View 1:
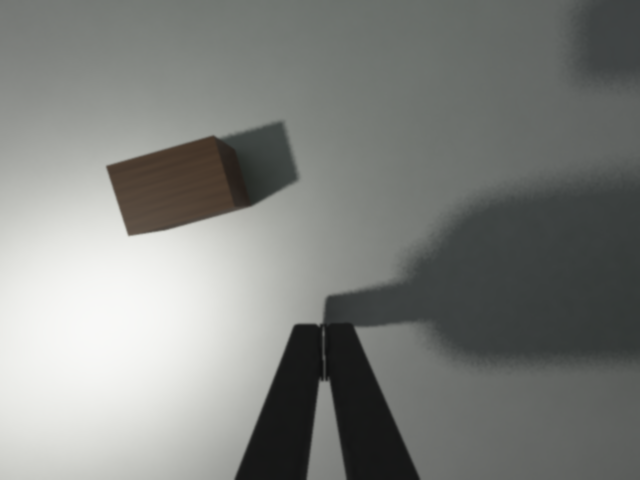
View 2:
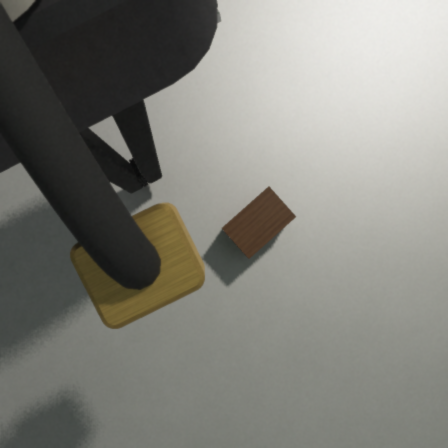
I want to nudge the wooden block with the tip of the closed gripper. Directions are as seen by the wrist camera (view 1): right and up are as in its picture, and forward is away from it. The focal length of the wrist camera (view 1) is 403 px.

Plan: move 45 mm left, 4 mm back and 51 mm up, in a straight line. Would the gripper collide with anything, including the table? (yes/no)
yes

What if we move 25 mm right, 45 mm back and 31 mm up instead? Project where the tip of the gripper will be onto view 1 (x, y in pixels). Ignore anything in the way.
[437, 251]

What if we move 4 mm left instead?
[310, 339]

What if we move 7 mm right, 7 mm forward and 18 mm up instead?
[341, 282]
